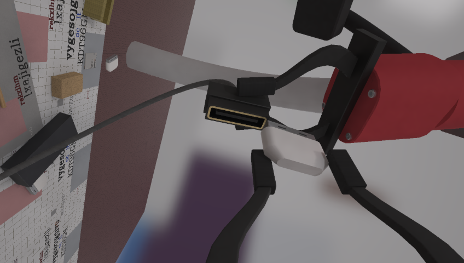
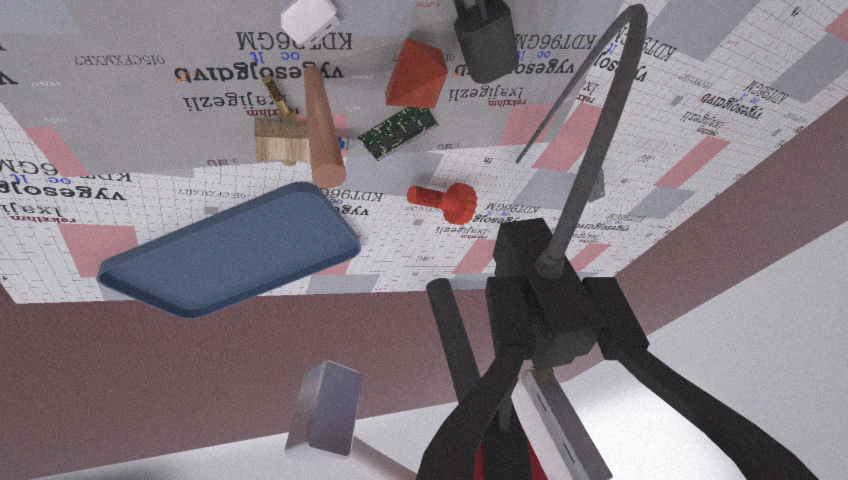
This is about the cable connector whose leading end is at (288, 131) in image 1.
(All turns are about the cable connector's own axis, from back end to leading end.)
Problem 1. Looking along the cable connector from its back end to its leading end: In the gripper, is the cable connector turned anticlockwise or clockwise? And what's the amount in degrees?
21.4° clockwise
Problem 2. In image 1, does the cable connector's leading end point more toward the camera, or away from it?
Away
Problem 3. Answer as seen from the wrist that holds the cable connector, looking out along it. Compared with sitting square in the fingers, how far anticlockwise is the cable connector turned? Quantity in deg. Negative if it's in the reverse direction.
-21.4
